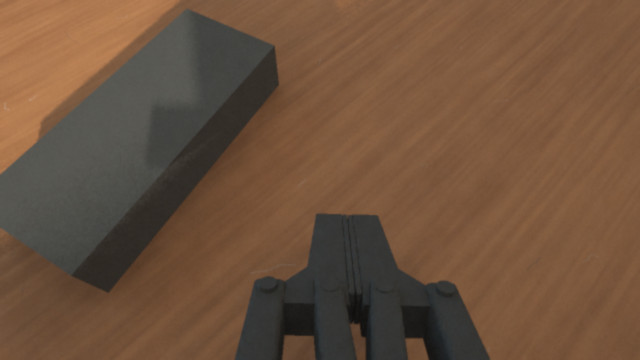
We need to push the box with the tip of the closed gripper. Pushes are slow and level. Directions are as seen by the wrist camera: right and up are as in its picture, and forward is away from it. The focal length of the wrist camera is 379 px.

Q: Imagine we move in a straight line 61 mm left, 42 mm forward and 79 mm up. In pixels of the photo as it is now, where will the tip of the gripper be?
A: (205, 42)

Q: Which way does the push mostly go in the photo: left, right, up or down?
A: up

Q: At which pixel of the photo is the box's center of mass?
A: (152, 133)

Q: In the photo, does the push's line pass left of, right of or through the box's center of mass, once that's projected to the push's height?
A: Right of it

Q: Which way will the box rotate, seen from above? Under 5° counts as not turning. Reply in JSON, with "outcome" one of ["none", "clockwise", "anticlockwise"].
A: {"outcome": "anticlockwise"}

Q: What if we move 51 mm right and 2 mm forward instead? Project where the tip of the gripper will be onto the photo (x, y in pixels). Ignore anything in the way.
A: (491, 227)

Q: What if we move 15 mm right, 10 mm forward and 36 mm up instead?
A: (384, 128)

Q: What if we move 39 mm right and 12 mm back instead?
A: (473, 232)

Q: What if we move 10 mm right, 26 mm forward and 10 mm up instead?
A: (367, 195)

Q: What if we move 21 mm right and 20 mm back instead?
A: (423, 236)

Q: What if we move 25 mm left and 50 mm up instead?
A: (273, 81)
